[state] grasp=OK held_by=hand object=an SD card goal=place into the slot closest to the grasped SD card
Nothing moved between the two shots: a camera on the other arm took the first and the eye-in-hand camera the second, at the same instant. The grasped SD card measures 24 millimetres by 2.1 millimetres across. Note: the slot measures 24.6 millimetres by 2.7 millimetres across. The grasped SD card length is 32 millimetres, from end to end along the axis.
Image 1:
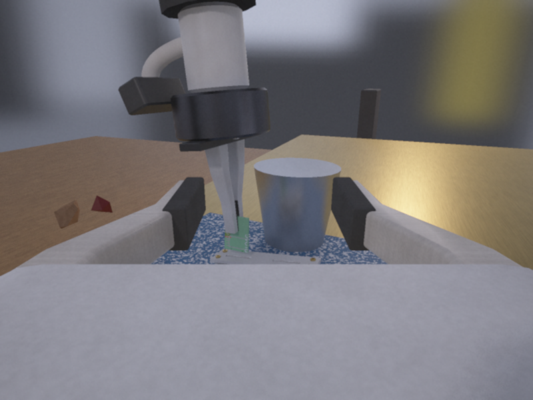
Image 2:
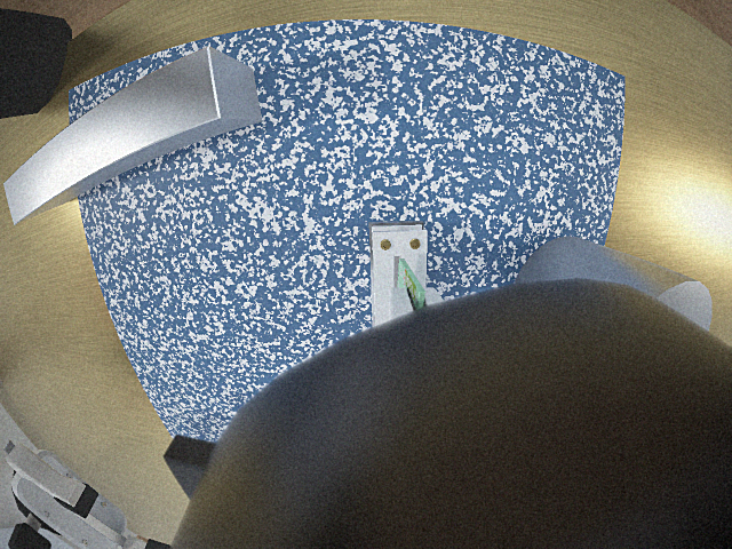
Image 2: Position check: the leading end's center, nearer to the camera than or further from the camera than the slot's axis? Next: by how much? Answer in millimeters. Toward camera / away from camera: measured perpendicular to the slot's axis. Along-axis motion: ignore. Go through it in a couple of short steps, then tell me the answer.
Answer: Image 2: leading end at [399, 284], slot at [397, 282]
Image 1: leading end at [236, 250], slot at [238, 256]
Let g be the gap along the axis, d the offset away from image 2's camera, and s the offset to the right in image 2
s ≈ 0.8 mm
In image 2 it looks 1.0 mm out along the axis: 0.36 g + 0.93 d - 0.01 s = 1.0
In image 1 it looks 5.8 mm out along the axis: 0.91 g - 0.11 d + 0.39 s = 5.8
Solving: g = 5.9 mm, d = -1.2 mm
=> 1.2 mm nearer

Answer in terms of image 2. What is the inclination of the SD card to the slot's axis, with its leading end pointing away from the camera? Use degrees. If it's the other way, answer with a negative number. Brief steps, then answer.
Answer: If it were straight, the SD card would be seen about 21° from end-on
It's seen about 28° from end-on
Its back end leans 28 - 21 = 7° further from the camera, so its leading end points nearer to the camera
=> -7
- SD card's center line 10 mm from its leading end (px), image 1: [236, 239]
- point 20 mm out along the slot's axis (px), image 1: [235, 236]
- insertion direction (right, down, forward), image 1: [0.08, 0.96, 0.27]
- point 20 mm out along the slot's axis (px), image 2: [402, 300]
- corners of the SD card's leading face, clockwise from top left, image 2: [399, 258], [403, 258], [400, 308], [395, 308]
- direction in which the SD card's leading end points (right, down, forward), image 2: [-0.11, -0.39, 0.91]
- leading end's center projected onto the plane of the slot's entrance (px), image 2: [398, 279]
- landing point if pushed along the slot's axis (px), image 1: [237, 256]
